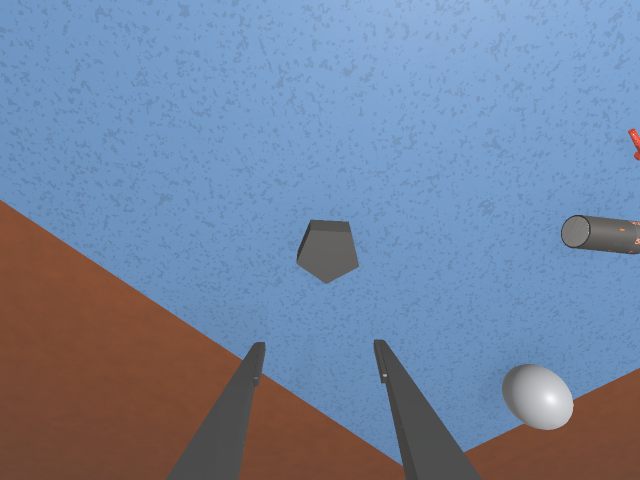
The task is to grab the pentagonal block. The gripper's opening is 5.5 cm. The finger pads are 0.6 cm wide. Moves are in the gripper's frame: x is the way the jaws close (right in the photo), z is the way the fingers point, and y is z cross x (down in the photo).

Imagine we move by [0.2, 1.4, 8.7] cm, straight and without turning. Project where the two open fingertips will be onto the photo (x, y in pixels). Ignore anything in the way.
[285, 274] and [355, 273]

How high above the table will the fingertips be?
2.2 cm

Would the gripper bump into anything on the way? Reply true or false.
false
